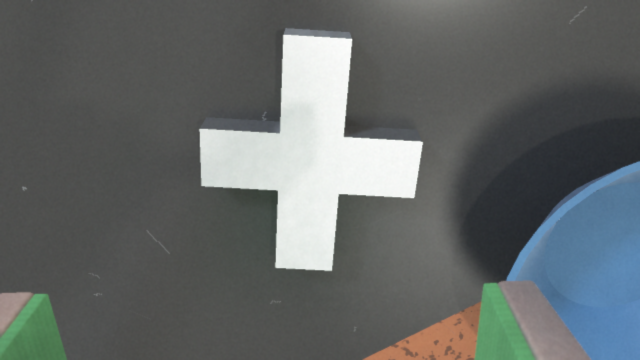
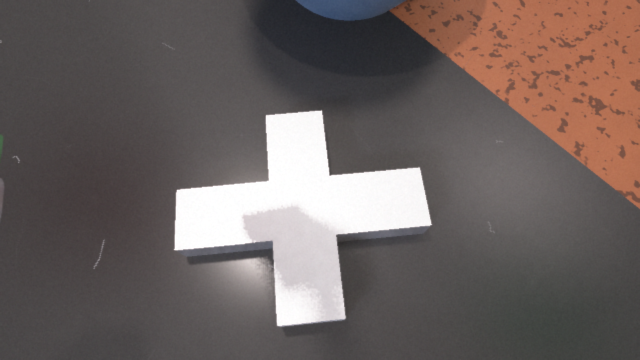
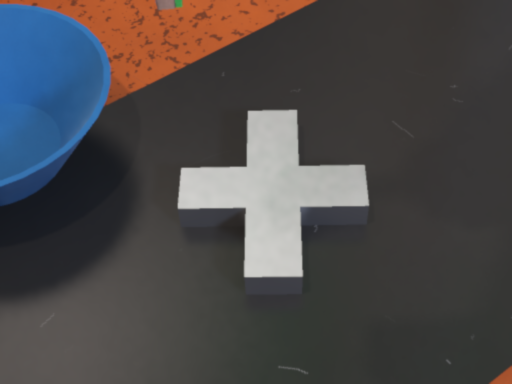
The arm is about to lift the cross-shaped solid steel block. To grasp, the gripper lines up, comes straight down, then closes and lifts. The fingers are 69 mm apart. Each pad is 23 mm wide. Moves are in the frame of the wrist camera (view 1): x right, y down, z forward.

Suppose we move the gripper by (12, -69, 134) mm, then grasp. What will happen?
It's held firmly, and lifts cleanly.

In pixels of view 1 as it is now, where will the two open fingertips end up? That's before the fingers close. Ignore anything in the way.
(244, 83) and (410, 78)

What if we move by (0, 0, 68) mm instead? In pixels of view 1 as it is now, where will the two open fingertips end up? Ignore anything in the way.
(173, 277) and (409, 271)

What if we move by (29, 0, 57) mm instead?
(269, 284) and (523, 278)
